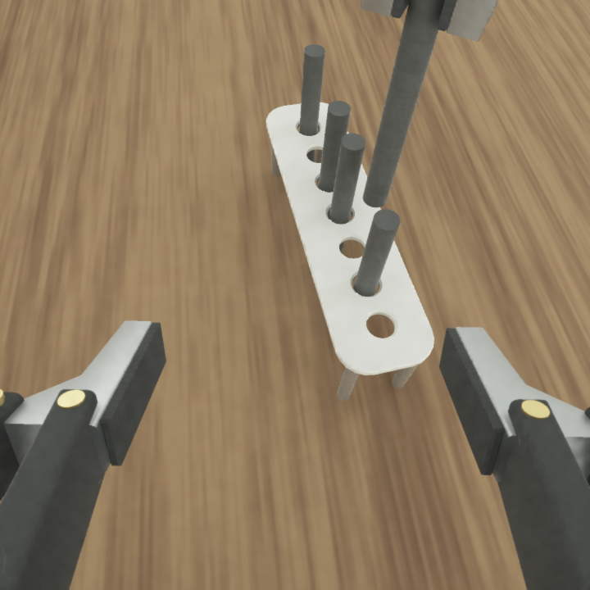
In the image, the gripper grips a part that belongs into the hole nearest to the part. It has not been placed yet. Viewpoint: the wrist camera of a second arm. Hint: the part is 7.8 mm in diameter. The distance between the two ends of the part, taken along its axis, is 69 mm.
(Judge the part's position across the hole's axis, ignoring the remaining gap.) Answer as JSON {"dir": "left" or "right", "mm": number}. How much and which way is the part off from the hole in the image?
{"dir": "right", "mm": 3.2}

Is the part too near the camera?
No

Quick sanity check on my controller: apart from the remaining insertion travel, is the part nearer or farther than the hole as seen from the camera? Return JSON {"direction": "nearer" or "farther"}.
{"direction": "farther"}

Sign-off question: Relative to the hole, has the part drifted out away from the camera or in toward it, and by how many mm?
Out away from the camera, 2.0 mm
